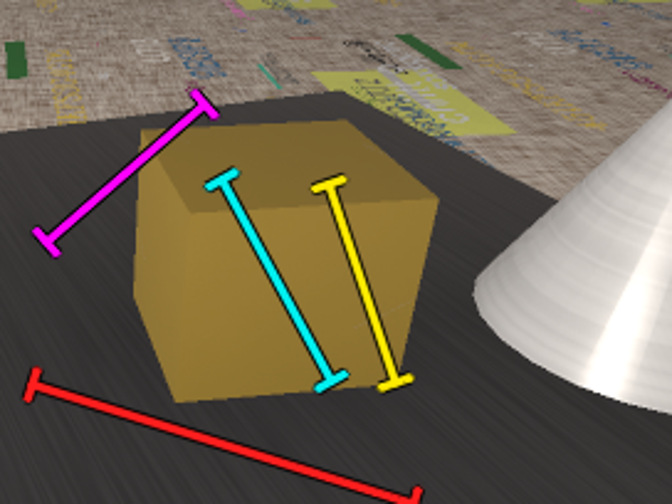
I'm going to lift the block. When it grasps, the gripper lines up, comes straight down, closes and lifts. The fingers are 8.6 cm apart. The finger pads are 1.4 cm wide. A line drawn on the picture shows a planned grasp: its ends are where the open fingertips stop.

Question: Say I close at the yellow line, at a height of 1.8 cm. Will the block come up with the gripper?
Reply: Yes.
